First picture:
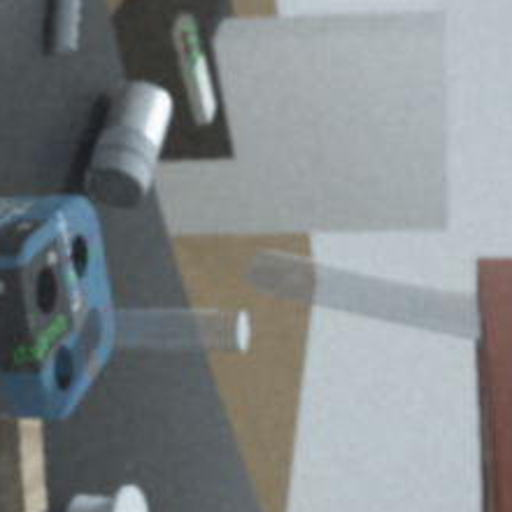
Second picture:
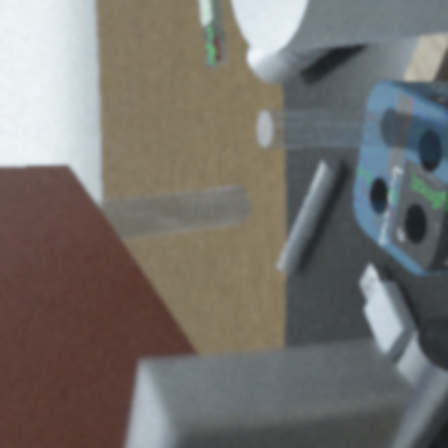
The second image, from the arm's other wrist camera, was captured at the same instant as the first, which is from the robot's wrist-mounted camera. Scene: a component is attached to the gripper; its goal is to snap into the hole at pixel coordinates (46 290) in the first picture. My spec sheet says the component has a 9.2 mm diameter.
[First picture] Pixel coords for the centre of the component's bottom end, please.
(258, 269)
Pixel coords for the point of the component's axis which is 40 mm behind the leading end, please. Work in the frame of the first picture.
(429, 307)
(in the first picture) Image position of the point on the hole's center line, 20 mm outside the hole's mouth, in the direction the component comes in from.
(129, 291)
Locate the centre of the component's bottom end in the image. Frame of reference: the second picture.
(239, 204)
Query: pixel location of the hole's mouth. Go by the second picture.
(415, 223)
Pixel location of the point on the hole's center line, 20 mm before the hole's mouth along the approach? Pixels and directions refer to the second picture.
(351, 228)
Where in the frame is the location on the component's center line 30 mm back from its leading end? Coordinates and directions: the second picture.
(143, 216)
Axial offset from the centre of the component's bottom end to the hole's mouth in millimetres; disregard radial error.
45.2 mm
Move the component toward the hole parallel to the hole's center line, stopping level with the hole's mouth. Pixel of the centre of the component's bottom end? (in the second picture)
(389, 198)
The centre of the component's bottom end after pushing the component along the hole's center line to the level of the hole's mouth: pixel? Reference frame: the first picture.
(72, 270)
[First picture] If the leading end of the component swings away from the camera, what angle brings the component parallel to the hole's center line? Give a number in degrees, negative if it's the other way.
-17
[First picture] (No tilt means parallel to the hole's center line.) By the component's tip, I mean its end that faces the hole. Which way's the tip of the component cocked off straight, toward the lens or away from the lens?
Away
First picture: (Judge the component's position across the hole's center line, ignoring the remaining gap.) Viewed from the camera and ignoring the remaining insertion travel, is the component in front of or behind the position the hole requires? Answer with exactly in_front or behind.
behind
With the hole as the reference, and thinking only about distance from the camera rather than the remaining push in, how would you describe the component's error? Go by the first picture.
Further from the camera than the target
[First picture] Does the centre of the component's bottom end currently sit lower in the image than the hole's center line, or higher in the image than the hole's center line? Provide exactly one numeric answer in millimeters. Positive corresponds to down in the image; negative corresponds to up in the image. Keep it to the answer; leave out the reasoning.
-4.5
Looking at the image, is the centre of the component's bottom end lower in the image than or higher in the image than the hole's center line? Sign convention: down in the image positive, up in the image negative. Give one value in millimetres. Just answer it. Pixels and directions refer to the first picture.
-4.5
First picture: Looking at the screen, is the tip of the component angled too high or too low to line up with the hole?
Too high
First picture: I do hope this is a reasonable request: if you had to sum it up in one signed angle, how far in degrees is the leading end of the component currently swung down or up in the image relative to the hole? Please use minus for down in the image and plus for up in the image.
+12°
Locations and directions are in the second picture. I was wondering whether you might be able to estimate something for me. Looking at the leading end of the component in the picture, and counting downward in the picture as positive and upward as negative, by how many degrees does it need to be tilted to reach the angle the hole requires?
+4°
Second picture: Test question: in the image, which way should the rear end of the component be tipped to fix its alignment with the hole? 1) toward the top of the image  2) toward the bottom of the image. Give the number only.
1
